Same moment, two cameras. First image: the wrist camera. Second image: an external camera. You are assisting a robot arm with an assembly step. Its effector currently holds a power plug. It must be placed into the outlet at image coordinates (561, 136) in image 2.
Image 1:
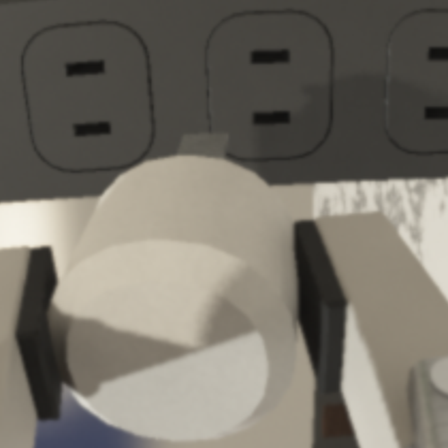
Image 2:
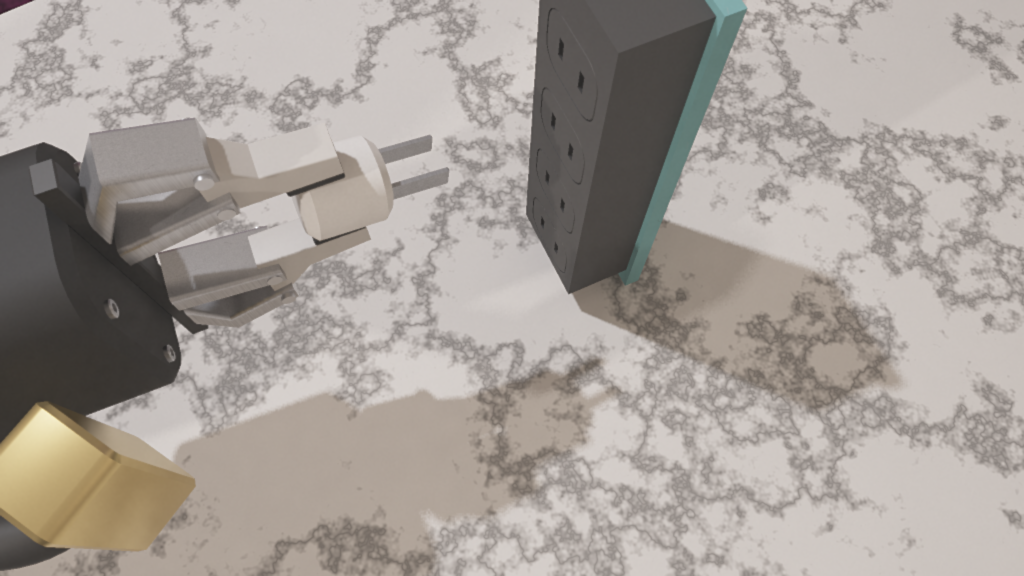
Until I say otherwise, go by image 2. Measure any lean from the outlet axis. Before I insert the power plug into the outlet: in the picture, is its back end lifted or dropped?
Lifted

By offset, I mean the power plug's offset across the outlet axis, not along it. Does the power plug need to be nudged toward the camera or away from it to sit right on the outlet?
Away from it

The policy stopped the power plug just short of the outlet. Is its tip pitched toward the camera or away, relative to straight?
Its tip is pitched away from the camera.

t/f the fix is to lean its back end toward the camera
false

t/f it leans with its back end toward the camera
true

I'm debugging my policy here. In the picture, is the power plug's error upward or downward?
Upward
